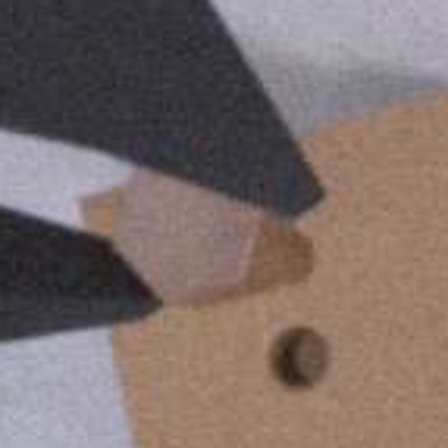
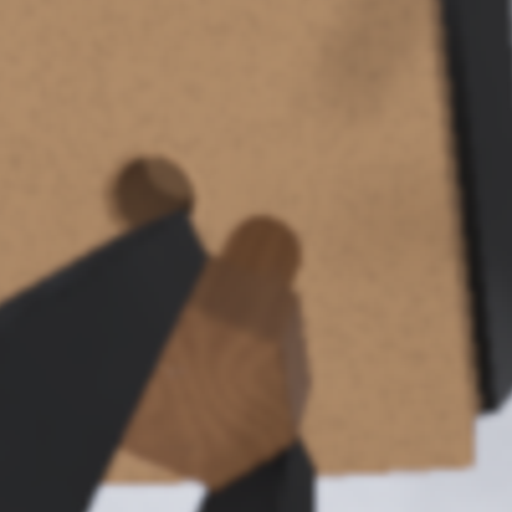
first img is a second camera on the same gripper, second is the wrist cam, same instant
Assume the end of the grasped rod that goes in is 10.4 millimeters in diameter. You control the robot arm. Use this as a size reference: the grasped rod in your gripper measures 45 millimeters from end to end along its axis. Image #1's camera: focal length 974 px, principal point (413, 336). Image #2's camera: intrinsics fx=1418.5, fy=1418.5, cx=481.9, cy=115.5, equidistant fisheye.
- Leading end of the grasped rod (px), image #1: (287, 258)
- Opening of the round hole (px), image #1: (295, 356)
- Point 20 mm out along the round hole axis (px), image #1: (260, 356)
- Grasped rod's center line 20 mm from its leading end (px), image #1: (249, 245)
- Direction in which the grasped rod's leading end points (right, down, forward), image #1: [0.17, 0.02, 0.99]
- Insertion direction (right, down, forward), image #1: [0.18, 0.02, 0.98]
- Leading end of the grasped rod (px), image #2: (263, 252)
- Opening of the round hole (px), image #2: (152, 198)
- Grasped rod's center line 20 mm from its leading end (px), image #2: (237, 308)
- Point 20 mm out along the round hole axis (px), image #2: (116, 244)
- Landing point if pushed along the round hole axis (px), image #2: (274, 229)
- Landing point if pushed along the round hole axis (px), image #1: (303, 263)

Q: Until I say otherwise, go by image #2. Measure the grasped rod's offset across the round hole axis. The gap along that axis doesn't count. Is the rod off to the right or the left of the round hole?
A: It's off to the right.

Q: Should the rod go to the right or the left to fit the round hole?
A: It should go to the left.

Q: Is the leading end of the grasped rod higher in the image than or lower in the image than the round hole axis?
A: Lower

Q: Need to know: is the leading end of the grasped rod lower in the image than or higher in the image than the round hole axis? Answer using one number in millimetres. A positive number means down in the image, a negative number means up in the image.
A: +4
